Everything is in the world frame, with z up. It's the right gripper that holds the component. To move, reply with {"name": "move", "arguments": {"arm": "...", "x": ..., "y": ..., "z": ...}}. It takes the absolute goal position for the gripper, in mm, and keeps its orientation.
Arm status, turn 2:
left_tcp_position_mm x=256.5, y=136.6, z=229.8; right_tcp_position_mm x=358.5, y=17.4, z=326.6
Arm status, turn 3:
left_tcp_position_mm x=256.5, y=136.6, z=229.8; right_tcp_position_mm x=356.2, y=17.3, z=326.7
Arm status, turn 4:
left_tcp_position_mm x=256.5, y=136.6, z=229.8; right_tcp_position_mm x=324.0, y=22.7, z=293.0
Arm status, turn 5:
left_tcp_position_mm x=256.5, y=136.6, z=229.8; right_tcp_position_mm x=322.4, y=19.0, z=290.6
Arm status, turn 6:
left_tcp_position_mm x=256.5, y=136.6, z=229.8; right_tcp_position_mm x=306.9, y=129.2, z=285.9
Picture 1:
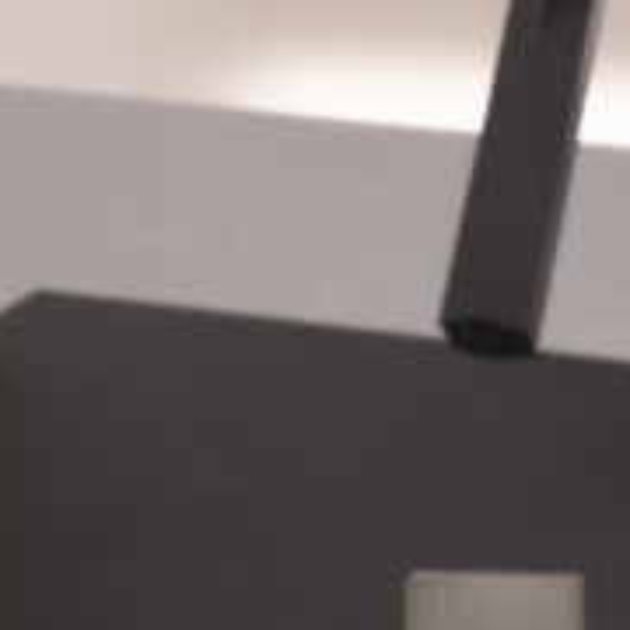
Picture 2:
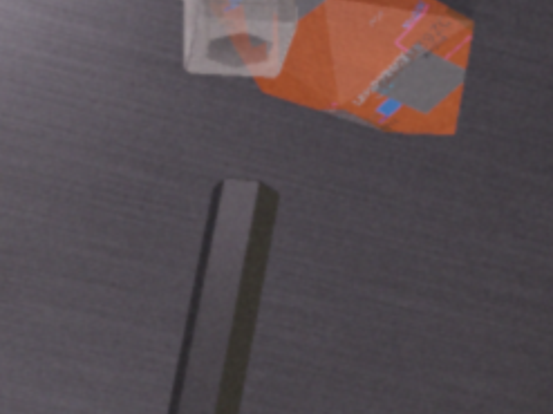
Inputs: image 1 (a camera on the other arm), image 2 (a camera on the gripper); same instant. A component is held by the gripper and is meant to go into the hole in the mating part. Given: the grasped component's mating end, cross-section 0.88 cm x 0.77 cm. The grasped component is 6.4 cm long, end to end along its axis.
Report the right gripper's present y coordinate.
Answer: 129.2 mm
